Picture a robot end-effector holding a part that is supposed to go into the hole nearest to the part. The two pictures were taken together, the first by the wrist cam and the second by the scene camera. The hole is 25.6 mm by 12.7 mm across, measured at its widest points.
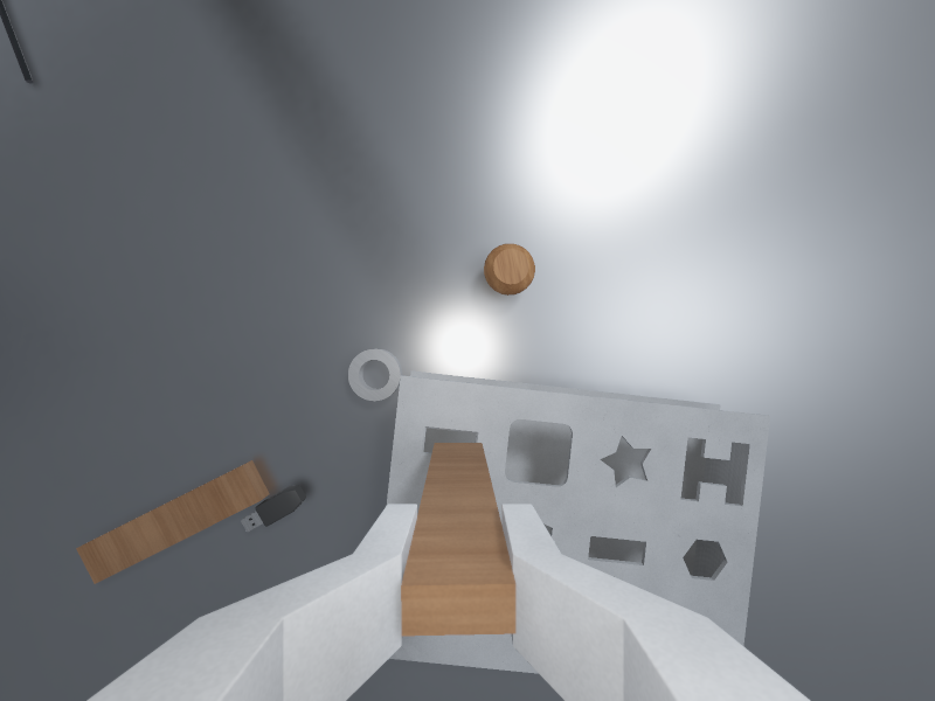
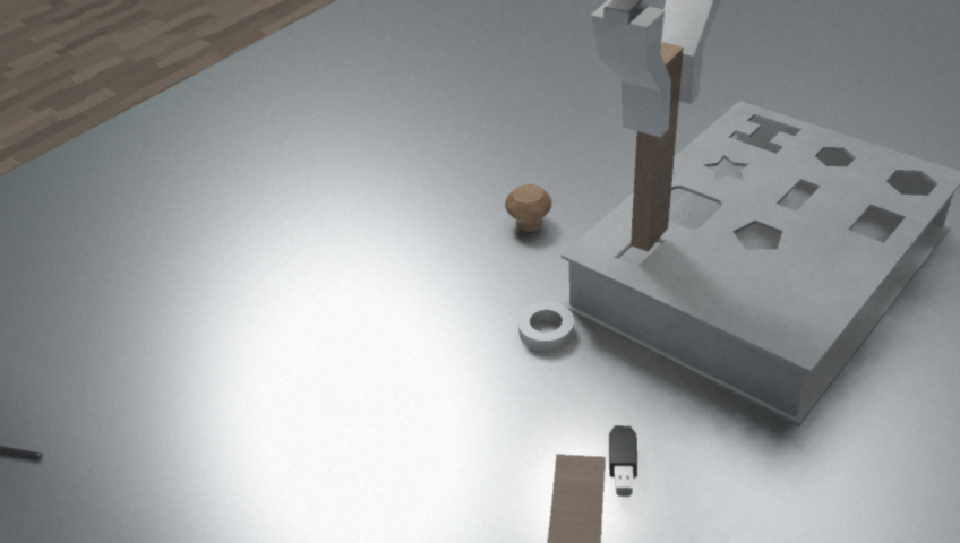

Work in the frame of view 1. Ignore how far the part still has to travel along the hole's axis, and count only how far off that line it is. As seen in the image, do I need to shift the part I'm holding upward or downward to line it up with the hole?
upward

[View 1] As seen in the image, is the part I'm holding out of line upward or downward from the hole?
downward

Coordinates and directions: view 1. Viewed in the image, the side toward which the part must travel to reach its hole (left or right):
Left

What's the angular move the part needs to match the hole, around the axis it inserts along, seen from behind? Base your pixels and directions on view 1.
6.3 degrees clockwise

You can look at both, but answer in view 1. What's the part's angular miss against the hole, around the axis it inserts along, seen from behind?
6.3 degrees counterclockwise

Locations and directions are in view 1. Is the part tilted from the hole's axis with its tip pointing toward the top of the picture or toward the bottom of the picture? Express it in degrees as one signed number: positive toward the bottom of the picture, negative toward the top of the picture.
-0.8
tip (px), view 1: (458, 453)
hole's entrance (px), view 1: (449, 443)
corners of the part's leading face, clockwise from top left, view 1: (434, 443), (482, 442), (482, 463), (434, 464)
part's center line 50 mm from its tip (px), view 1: (458, 495)
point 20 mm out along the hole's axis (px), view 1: (448, 454)
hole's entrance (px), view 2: (639, 248)
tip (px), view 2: (649, 237)
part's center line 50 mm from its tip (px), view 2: (655, 158)
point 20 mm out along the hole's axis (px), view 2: (641, 219)
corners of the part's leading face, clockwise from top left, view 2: (650, 222), (668, 228), (648, 252), (630, 245)
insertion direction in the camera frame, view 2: [0.08, 0.76, 0.65]
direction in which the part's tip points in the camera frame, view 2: [0.06, 0.76, 0.65]
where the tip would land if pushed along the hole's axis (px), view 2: (649, 246)
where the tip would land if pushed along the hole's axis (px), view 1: (458, 449)

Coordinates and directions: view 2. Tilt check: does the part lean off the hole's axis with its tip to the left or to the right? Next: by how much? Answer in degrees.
left, 1.1°
